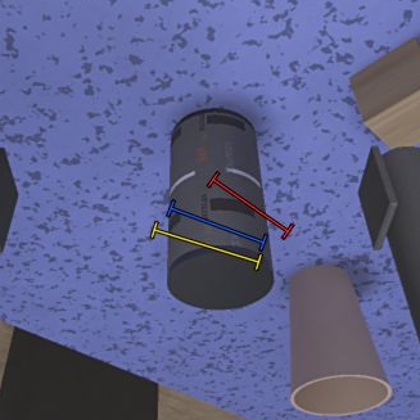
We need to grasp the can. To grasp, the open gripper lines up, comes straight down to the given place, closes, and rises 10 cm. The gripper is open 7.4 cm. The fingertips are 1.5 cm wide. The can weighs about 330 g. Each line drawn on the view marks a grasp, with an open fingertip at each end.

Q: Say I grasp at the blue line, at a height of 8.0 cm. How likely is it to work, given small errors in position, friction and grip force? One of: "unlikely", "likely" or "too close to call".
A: likely
